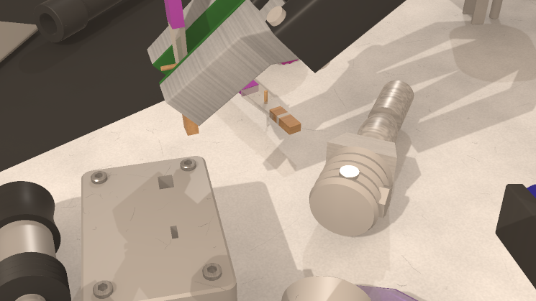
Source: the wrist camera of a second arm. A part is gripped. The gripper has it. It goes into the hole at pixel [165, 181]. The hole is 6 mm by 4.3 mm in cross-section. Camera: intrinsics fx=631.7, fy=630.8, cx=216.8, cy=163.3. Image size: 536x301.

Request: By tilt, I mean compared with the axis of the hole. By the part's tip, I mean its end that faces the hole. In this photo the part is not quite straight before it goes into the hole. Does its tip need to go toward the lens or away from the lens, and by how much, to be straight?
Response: Away from the lens, 4°
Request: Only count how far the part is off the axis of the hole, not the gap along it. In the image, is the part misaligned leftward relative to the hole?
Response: No
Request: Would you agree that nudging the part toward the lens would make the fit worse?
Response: No
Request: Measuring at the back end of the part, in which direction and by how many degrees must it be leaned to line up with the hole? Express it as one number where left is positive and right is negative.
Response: -3°
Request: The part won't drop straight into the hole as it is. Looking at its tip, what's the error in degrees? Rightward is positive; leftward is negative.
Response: +3°
